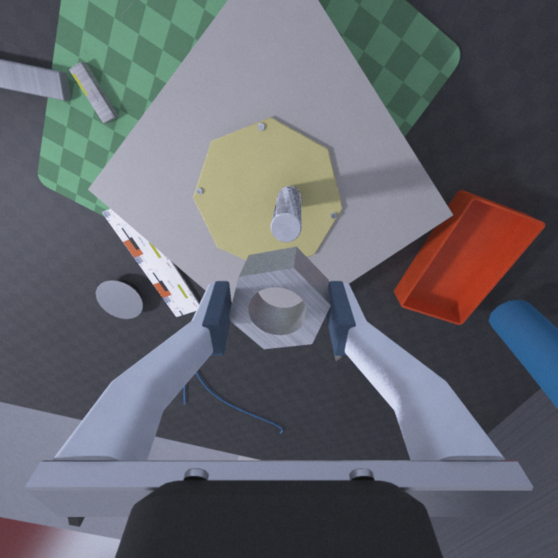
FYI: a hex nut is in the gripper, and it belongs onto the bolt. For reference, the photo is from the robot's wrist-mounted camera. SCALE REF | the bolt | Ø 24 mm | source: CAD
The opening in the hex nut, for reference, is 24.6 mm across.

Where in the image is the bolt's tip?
[285, 228]
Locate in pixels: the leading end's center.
[282, 286]
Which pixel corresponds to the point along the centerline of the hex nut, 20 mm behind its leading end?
[277, 311]
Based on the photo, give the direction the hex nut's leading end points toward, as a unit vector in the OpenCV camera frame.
[0.11, -0.50, 0.86]
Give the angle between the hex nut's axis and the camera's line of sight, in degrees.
32.2°
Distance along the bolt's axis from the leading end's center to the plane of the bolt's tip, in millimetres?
90 mm
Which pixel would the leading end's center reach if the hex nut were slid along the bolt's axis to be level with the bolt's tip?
[288, 222]
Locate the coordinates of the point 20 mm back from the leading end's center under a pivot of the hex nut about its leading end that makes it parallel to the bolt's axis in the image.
[279, 312]
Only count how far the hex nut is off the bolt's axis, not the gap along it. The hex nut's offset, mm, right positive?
1 mm
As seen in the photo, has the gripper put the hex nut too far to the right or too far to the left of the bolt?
It has put it too far to the right.
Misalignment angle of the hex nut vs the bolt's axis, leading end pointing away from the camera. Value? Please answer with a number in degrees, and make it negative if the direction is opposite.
0.0
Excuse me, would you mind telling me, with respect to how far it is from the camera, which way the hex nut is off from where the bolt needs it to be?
Too near the camera
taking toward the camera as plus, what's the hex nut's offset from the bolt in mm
+5 mm
